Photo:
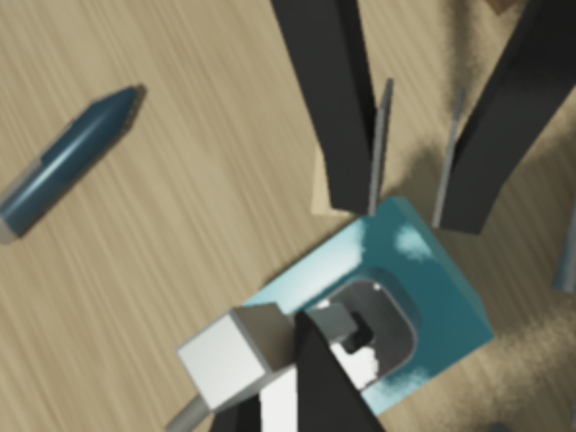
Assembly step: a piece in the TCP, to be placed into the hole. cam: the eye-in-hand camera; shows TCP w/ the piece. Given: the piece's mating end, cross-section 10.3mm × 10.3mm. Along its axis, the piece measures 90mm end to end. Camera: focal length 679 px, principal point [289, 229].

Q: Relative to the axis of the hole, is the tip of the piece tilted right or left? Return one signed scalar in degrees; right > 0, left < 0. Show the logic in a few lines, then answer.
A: Tip at [336, 324]
50 mm back along its center line: [287, 340]
If it were straight, that would be at [303, 362]
The difference has a component of 16.8 px left
At about 4.09 px/mm, that's 16.8 / 4.09 = 4.1 mm
Its back end leans asin(4.1 / 50) = 5° that way, so its tip points right
So: +5
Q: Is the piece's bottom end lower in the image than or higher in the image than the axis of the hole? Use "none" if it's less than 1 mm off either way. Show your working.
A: Tip at [336, 324], hole at [352, 333]
Gap along the axis ≈ 10.0 mm
Pushed straight in, it lands at [341, 318]
Its miss has a component of 14.6 px up in the image
Scale that way ≈ 3.07 px/mm
Offset = 14.6 / 3.07 = 4.8 mm
So: higher
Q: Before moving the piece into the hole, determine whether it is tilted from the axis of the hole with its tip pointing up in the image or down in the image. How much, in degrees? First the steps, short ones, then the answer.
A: Tip at [336, 324]
50 mm back along its center line: [287, 340]
If it were straight, that would be at [303, 362]
The difference has a component of 20.7 px up in the image
At about 4.15 px/mm, that's 20.7 / 4.15 = 5.0 mm
Its back end leans asin(5.0 / 50) = 6° that way, so its tip points down in the image
So: down, 6°
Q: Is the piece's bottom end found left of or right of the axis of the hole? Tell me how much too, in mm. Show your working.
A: Tip at [336, 324], hole at [352, 333]
Gap along the axis ≈ 10.0 mm
Pushed straight in, it lands at [341, 318]
Its miss has a component of 11.4 px left
Scale that way ≈ 3.07 px/mm
Offset = 11.4 / 3.07 = 3.7 mm
So: left, 3.7 mm
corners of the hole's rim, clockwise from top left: [328, 328], [356, 309], [377, 338], [348, 357]
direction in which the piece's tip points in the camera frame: [0.30, 0.06, 0.95]
